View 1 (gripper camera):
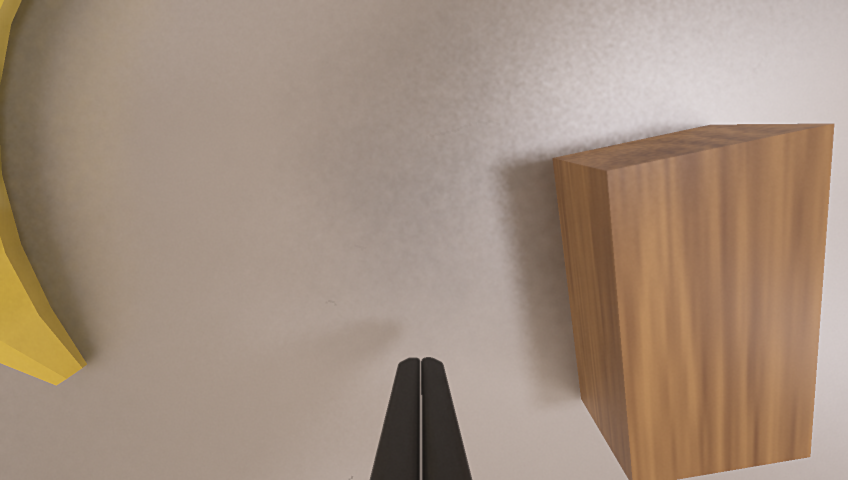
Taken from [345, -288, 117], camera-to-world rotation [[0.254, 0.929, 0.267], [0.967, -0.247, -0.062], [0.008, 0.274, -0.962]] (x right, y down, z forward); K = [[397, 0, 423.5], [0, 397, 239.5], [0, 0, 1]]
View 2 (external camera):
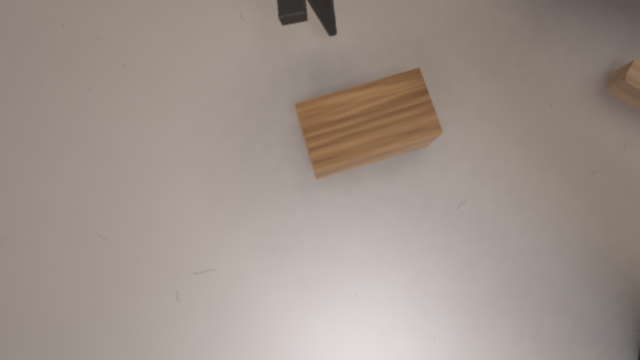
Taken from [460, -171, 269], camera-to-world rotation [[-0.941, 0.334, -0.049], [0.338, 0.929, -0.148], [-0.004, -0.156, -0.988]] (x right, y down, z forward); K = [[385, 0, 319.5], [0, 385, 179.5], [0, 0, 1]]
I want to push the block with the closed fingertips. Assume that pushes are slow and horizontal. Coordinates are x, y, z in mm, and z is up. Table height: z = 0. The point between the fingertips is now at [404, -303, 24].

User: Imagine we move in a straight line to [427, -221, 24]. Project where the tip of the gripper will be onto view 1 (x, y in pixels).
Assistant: [737, 365]

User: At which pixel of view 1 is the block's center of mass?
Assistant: [673, 298]

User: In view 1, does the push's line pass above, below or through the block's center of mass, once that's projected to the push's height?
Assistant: Below it

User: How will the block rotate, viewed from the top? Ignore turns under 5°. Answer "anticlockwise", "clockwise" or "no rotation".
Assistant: anticlockwise

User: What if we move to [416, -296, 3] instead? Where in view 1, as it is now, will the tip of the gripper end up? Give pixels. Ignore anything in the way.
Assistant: [451, 352]

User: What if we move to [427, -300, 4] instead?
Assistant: [449, 385]
